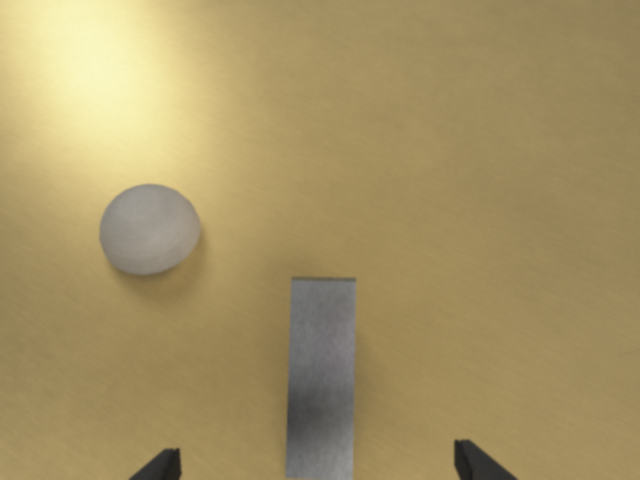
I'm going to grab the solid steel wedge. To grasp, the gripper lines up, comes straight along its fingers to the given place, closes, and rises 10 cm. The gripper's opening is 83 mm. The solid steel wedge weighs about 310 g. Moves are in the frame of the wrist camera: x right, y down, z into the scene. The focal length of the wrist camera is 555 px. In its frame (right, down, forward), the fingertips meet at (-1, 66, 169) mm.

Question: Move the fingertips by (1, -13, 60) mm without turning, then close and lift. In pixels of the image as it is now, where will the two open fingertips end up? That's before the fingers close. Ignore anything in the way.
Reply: (220, 372) and (421, 365)

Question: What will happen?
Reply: It's held firmly, and lifts cleanly.
